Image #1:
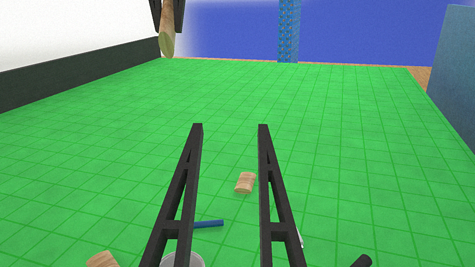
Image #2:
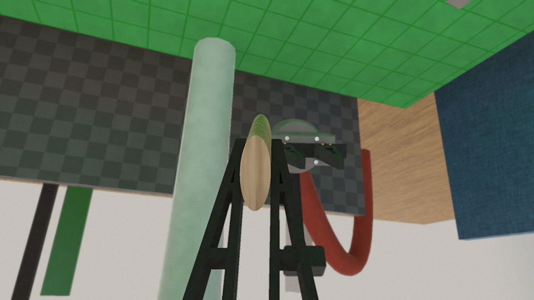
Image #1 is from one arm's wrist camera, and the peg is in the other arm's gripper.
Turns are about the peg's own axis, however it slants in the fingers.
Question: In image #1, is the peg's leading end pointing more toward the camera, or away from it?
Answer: toward
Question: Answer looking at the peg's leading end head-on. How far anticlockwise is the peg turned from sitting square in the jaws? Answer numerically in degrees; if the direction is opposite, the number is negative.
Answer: 1
